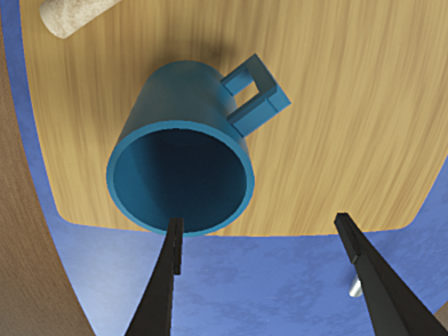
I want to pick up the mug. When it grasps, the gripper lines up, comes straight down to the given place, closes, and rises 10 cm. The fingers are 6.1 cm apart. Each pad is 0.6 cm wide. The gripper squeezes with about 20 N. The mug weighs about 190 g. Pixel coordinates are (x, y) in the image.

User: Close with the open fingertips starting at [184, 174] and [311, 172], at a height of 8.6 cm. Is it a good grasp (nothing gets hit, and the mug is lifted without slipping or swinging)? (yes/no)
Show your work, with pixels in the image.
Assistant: Way in: clear.
The fingers overlap it by 0.4 cm from their tips.
Width at the pads: 0.3 cm
Once gripped, the pads press on it head-on.
Weight: about 190 g
Center of mass: [192, 127], 2.8 cm horizontally from the middle of where it's gripped
The pads can hold that.
Answer: yes
